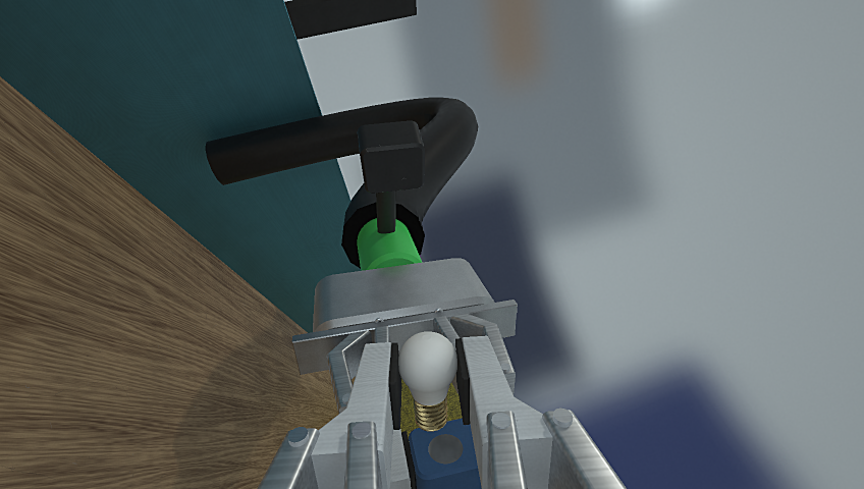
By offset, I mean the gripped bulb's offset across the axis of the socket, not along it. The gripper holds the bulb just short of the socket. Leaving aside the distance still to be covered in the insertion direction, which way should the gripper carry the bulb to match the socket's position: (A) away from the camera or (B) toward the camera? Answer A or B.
A
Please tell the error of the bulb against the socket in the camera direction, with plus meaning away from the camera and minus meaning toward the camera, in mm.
-1 mm
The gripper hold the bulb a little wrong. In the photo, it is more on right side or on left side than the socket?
Left side
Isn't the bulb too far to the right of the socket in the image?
No
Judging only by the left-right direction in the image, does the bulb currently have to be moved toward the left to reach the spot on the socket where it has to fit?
No
